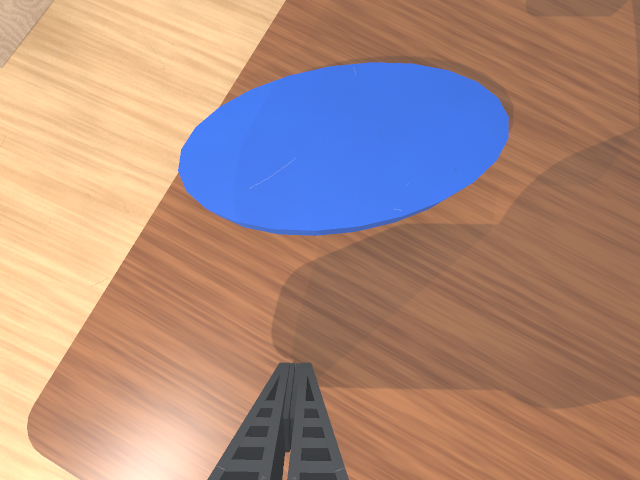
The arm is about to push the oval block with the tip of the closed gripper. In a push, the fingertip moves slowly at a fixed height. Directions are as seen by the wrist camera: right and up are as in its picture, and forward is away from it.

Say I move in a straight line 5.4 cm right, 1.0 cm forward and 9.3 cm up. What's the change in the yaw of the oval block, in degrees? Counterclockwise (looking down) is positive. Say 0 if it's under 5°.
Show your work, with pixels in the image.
The push goes from (295, 378) to (424, 149).
In the image, it goes mostly up.
The center of mass is at (343, 151).
The push's line passes right of the center of mass.
Pushing up, right of the center of mass, turns it counterclockwise.
Answer: 30
